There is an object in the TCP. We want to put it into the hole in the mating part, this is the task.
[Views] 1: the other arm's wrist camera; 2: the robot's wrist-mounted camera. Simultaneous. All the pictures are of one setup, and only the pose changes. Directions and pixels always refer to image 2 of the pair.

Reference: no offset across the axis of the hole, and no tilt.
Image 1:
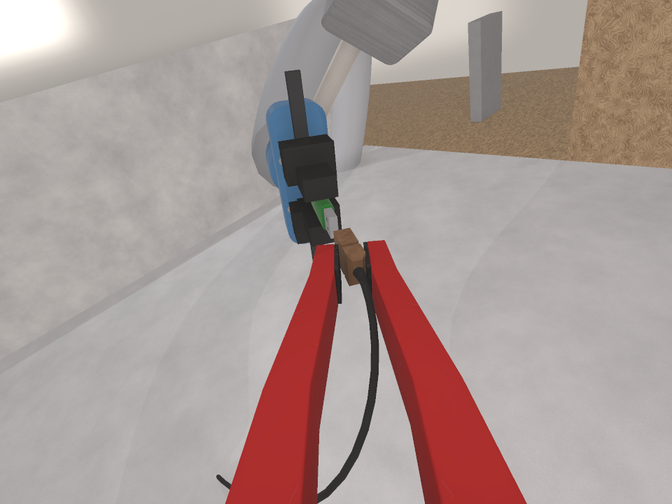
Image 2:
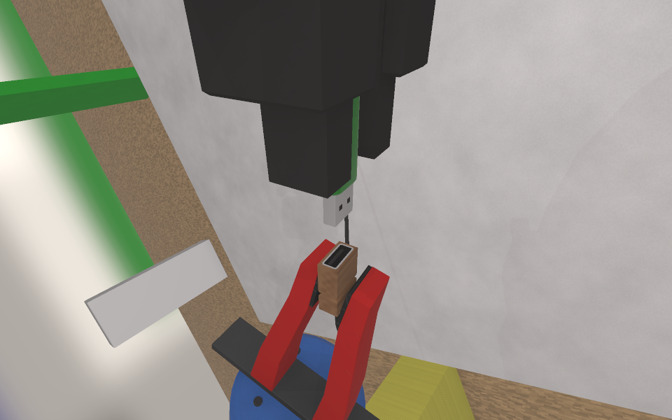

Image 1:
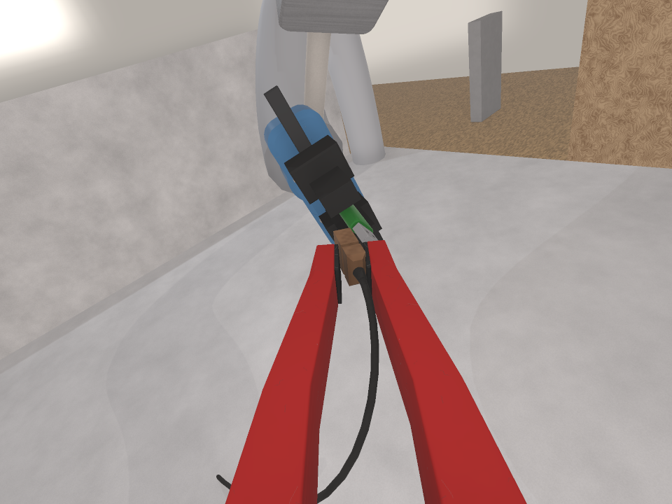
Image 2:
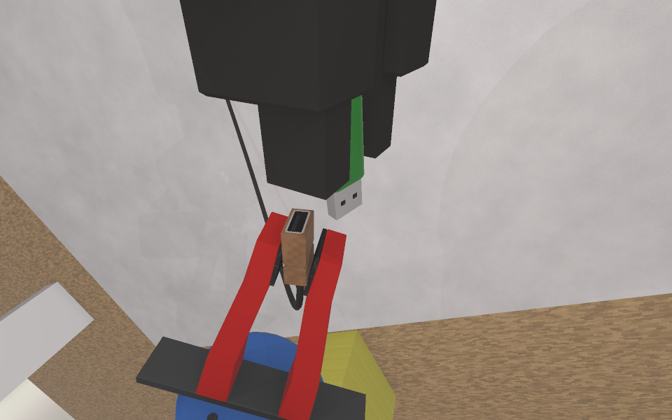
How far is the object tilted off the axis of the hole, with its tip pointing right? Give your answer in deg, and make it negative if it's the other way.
7
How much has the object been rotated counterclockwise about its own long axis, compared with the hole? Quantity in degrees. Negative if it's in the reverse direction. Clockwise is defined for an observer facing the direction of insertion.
-42
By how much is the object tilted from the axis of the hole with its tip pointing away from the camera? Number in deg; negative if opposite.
7
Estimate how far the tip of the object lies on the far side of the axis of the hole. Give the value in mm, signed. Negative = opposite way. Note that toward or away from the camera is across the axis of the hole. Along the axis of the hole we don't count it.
3.0
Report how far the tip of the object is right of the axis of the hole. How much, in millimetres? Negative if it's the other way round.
16.0
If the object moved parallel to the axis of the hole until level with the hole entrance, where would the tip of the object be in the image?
(345, 216)
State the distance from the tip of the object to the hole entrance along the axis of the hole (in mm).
2.9 mm

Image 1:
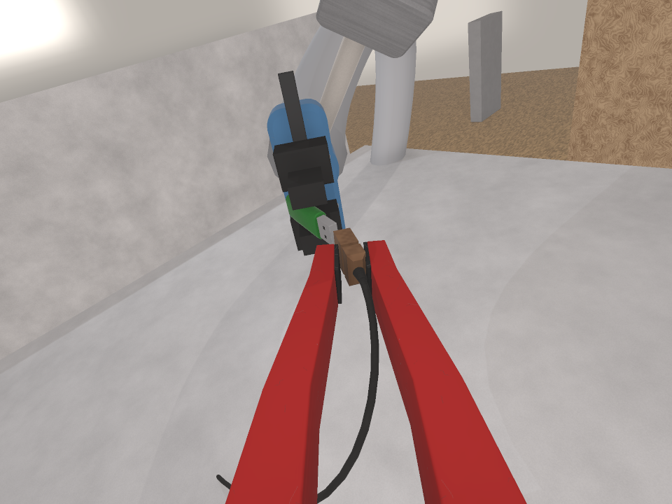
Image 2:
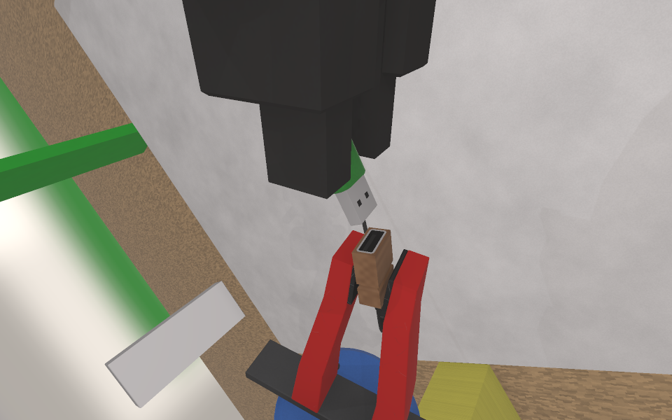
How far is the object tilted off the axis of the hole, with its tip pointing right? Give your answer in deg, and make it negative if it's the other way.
17
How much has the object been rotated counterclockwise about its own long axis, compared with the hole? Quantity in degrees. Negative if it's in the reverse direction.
-4
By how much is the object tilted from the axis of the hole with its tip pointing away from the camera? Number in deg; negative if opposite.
-7
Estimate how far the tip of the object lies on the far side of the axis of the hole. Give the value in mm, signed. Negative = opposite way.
0.6
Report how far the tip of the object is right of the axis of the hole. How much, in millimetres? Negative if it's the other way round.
-1.4
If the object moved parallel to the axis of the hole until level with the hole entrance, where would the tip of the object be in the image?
(367, 240)
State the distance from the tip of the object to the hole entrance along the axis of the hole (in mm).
9.5 mm

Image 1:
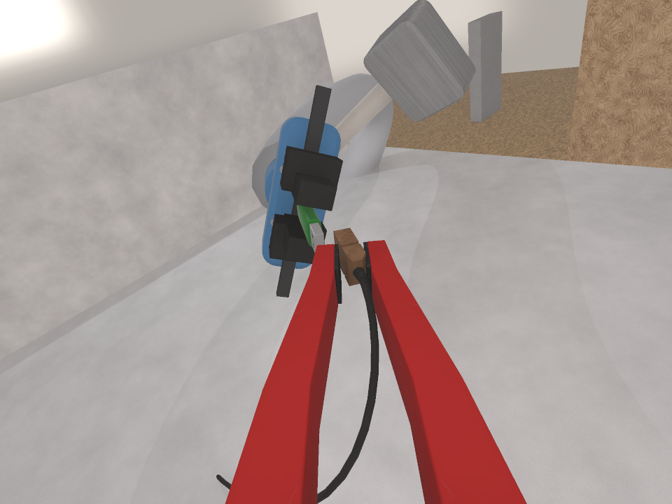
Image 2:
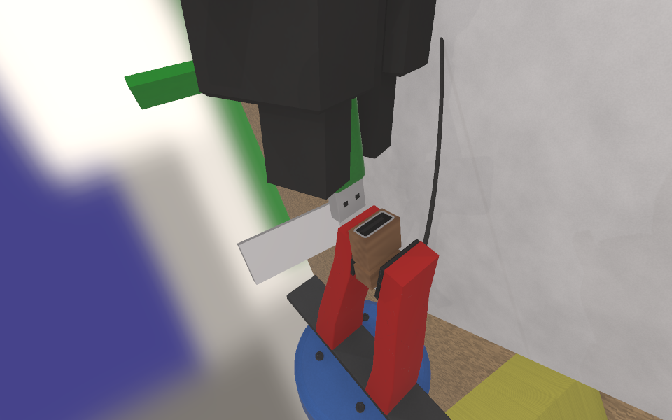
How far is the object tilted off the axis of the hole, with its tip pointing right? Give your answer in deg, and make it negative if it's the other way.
0
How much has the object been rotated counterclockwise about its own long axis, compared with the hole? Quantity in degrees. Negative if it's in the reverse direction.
2
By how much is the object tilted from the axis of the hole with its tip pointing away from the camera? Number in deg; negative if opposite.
0
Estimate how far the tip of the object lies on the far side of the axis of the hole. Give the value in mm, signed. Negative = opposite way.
7.6
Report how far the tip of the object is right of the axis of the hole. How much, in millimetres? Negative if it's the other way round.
-7.7
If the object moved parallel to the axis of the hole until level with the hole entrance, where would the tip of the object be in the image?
(349, 212)
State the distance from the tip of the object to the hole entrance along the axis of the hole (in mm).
0.5 mm
